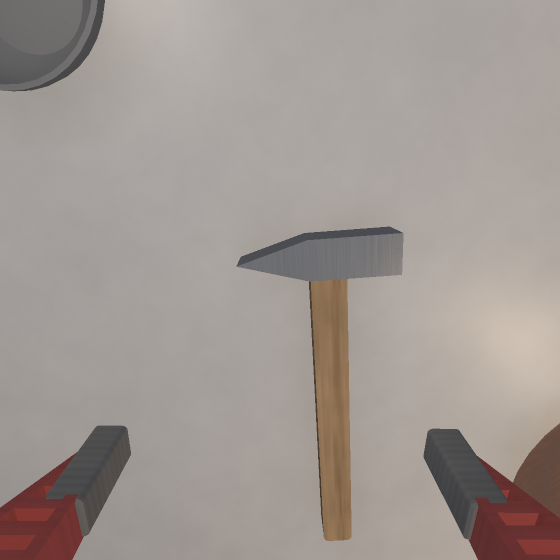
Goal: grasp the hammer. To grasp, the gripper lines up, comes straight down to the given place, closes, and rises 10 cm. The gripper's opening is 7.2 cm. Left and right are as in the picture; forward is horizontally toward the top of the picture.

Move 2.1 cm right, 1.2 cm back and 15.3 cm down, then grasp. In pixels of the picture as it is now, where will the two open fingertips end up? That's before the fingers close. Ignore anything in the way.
(257, 287) and (361, 288)

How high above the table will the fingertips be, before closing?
1.7 cm

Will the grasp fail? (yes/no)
no

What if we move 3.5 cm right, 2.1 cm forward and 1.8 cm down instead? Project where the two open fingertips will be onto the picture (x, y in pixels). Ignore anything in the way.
(272, 330) and (533, 332)

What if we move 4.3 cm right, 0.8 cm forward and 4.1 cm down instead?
(298, 334) and (502, 336)

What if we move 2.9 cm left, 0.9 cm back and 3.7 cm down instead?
(95, 383) and (297, 385)

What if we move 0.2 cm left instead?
(120, 440) and (414, 443)
